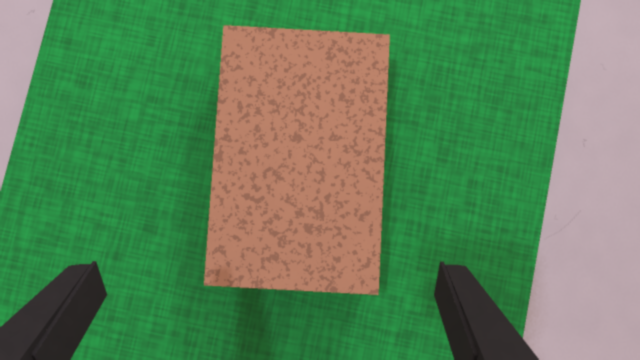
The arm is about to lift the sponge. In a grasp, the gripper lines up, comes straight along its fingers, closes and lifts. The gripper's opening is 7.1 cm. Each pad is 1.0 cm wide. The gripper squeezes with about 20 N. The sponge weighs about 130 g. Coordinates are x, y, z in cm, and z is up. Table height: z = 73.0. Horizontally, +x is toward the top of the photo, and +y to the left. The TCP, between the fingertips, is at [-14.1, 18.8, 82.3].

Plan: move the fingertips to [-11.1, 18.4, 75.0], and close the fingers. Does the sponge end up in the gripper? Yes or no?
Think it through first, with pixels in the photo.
Open fingertips: [209, 171] and [394, 171]
Their height above the table: 2.0 cm
Way in: clear.
The fingers overlap it by 1.2 cm from their tips.
Width at the pads: 6.3 cm
Once gripped, the pads press on it head-on.
Weight: about 130 g
Center of mass: [300, 161]
The pads can hold that.
Answer: Yes
